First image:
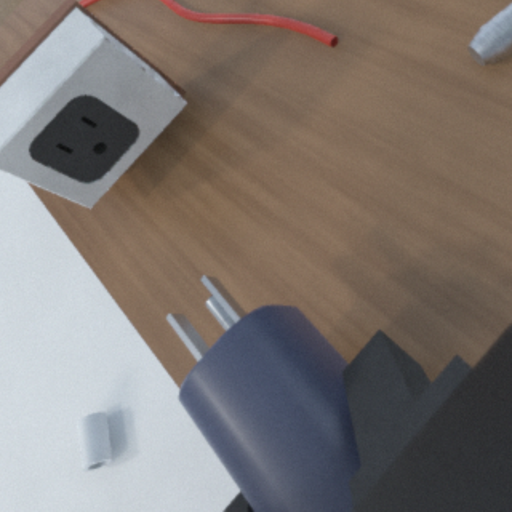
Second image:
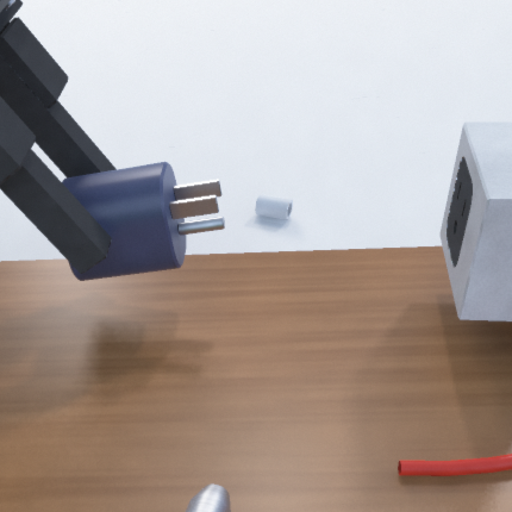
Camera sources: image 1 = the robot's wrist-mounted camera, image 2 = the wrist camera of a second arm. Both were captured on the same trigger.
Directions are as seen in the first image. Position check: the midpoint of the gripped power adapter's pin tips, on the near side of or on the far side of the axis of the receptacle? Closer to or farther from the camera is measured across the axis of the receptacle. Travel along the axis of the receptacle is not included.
Near side
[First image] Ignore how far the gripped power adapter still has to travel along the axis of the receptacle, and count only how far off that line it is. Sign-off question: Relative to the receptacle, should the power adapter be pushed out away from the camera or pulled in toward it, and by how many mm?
Out away from the camera, 1.9 mm
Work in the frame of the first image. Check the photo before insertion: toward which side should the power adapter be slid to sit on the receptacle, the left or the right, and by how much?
The left, 1.3 mm
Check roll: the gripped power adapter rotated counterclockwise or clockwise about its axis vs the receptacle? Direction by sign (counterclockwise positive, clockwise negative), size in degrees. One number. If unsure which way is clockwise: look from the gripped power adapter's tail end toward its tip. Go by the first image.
1
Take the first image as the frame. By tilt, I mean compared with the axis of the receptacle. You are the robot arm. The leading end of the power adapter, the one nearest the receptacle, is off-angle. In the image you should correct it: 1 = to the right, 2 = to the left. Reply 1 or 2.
1
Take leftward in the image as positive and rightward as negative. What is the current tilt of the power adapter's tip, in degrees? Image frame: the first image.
3°
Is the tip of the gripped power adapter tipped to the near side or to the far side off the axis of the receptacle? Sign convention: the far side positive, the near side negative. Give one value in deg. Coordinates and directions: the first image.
-10
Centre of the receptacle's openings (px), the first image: (88, 141)
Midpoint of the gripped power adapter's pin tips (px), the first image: (201, 297)
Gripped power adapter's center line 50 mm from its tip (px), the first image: (331, 461)
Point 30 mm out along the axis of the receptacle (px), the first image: (119, 187)
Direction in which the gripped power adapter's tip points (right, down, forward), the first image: [-0.67, -0.59, 0.45]
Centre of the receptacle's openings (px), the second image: (458, 212)
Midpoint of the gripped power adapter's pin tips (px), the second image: (221, 208)
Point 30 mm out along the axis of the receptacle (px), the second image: (372, 211)
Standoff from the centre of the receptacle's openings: 85.0 mm
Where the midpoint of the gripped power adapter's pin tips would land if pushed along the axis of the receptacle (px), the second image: (460, 211)
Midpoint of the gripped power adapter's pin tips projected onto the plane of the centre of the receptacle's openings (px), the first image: (88, 136)
